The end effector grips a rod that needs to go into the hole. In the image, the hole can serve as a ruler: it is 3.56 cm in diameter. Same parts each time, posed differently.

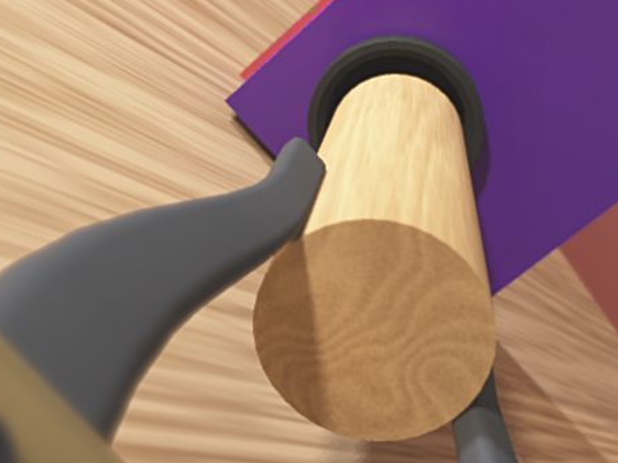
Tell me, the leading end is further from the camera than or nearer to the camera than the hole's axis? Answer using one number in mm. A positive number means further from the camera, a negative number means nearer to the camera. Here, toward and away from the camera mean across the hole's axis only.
1
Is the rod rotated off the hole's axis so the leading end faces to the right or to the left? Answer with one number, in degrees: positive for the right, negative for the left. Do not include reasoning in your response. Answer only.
-0.1
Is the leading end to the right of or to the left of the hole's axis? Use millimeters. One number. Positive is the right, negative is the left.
1
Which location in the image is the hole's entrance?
x=394, y=127
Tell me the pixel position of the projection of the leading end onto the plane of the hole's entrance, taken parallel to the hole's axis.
x=397, y=130

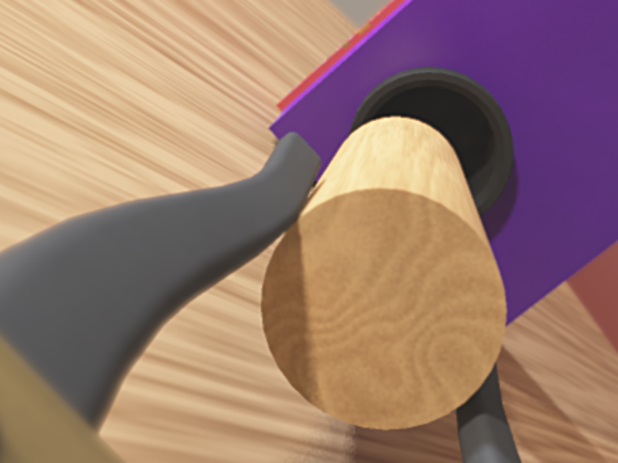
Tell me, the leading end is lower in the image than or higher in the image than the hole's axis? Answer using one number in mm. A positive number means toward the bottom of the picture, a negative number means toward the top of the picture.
2
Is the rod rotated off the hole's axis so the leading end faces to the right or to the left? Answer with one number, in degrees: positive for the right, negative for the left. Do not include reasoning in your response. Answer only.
-0.4
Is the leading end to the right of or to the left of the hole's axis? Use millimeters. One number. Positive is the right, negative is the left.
-8
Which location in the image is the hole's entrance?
x=429, y=152
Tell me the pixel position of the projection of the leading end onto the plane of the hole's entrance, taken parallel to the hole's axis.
x=398, y=159

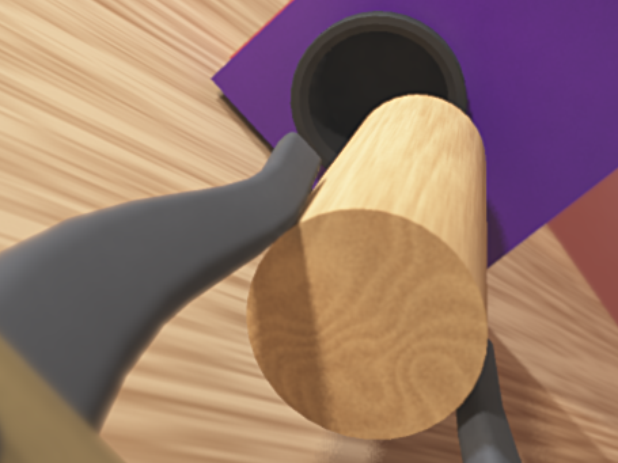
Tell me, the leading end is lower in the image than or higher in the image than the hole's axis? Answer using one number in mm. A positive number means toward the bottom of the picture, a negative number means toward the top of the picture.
12
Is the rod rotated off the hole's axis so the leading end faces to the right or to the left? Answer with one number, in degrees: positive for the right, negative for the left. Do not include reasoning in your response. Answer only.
2.8
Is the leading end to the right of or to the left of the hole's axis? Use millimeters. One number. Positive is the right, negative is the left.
11
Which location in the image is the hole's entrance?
x=377, y=102
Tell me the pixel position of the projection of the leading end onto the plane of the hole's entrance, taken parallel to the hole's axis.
x=419, y=150

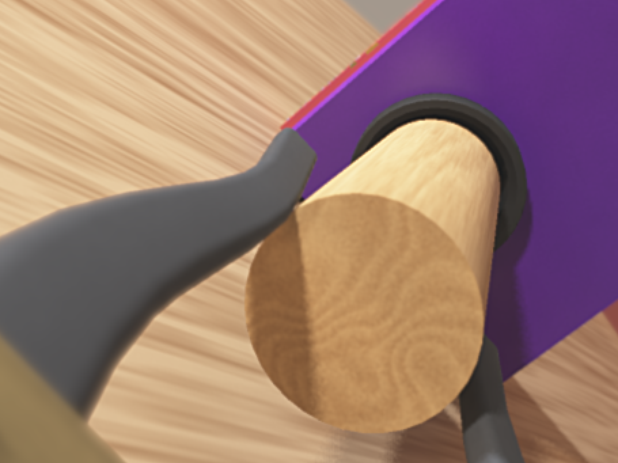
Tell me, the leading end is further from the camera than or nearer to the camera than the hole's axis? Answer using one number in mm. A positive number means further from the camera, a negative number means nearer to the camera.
-2
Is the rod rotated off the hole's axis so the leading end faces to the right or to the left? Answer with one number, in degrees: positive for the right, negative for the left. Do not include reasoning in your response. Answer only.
4.9
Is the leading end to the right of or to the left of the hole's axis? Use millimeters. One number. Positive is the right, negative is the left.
-1
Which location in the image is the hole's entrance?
x=436, y=185
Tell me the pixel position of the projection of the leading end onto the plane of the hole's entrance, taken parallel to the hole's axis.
x=433, y=177

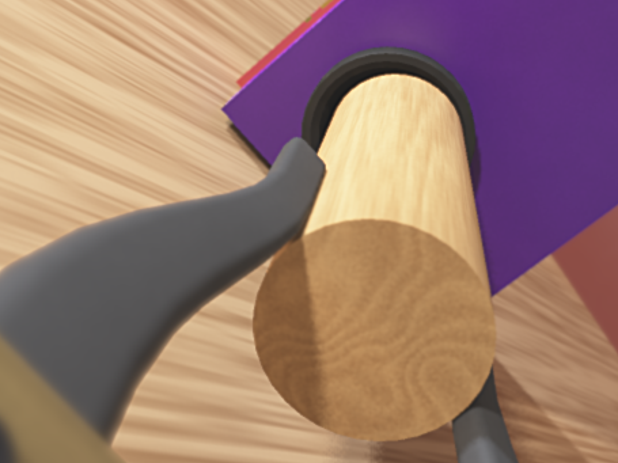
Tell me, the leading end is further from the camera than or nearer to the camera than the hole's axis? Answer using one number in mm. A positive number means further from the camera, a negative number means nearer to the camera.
-3
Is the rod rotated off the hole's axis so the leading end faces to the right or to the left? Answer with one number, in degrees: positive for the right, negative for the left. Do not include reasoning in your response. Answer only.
-0.1
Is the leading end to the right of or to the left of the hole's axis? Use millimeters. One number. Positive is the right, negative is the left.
2
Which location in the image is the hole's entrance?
x=387, y=137
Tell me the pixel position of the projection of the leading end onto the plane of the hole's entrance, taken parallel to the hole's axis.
x=397, y=127

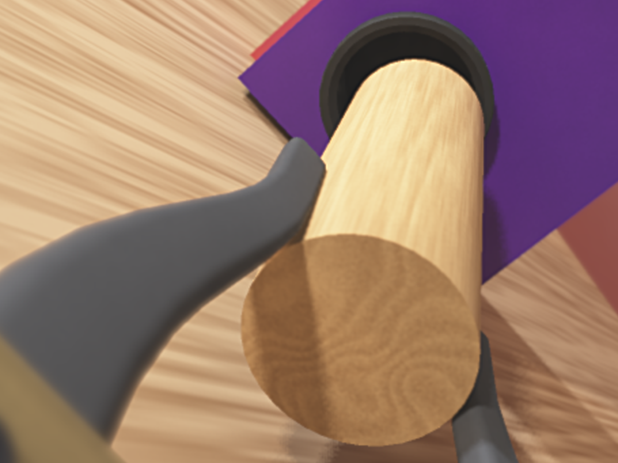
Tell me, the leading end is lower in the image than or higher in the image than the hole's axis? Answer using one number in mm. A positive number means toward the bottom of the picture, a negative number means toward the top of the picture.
2
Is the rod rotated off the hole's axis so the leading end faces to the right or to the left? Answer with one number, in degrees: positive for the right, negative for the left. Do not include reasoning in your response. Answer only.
4.4
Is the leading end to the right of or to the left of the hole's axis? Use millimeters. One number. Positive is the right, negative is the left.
3
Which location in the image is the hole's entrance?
x=405, y=102
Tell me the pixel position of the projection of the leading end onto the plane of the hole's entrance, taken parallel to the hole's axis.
x=416, y=111

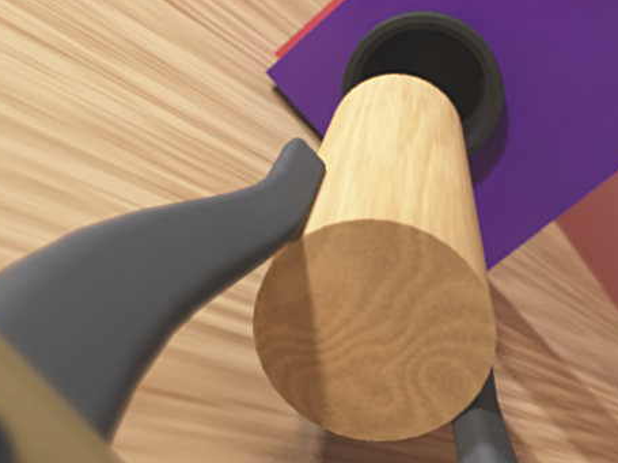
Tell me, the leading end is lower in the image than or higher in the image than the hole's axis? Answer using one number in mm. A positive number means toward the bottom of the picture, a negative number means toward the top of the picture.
5
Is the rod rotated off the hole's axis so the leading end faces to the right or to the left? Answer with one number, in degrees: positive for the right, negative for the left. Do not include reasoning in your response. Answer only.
-0.5
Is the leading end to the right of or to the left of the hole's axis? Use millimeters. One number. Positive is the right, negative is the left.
-6
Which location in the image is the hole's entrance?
x=421, y=94
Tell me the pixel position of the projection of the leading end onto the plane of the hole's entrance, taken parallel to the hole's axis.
x=400, y=111

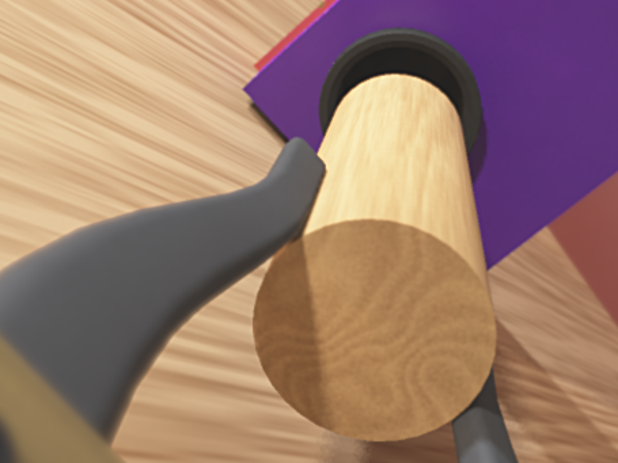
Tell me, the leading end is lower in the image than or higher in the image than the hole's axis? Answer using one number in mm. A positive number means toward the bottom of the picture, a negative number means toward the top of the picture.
0
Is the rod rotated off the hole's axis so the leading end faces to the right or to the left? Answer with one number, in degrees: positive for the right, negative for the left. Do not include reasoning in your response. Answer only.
0.0
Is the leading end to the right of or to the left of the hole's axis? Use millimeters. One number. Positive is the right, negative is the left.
0
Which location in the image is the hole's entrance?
x=399, y=112
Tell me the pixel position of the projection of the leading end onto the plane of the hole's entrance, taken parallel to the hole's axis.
x=399, y=112
